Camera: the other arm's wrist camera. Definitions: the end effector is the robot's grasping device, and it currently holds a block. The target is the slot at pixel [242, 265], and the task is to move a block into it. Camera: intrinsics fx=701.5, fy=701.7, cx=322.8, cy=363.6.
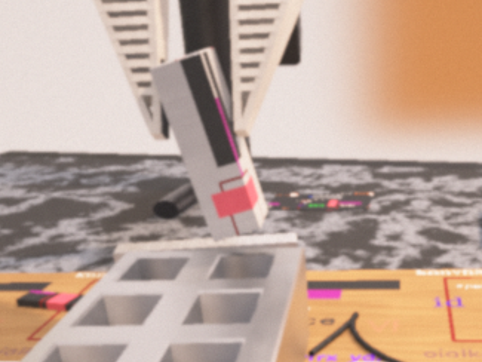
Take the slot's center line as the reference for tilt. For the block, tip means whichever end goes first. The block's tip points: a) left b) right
b
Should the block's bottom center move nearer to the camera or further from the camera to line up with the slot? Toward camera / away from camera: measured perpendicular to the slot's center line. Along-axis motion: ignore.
Nearer
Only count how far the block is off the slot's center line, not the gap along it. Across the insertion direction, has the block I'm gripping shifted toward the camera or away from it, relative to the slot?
It has shifted away from the camera.
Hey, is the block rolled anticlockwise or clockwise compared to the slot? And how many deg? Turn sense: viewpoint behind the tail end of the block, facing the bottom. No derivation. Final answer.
Anticlockwise, 1°
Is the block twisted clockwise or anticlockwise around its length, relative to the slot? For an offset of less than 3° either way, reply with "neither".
neither
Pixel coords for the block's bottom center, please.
(241, 226)
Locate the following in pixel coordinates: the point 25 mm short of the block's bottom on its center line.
(223, 173)
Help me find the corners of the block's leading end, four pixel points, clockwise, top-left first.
(225, 223), (267, 211), (259, 229), (215, 242)
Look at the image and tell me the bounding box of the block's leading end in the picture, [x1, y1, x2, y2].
[215, 211, 267, 242]
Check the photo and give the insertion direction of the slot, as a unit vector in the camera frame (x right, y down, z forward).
[0.04, 0.89, 0.45]
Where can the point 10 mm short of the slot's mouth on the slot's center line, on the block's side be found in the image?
(240, 243)
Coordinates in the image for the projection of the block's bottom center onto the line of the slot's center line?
(239, 238)
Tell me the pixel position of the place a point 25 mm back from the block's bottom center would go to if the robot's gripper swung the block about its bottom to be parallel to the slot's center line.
(236, 171)
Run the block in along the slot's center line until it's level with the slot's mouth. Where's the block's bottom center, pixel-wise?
(244, 252)
